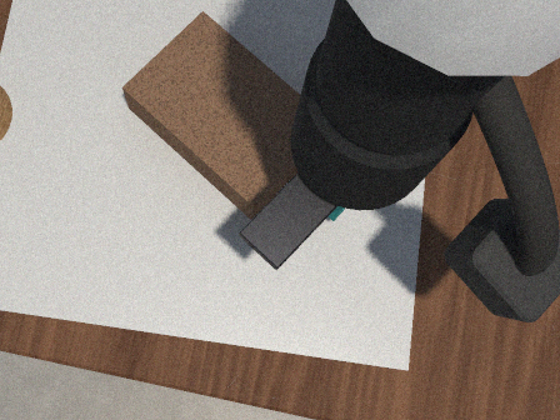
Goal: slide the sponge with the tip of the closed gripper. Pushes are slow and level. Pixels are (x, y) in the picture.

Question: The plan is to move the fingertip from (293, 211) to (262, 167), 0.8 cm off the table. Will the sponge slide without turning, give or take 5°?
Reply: Yes.
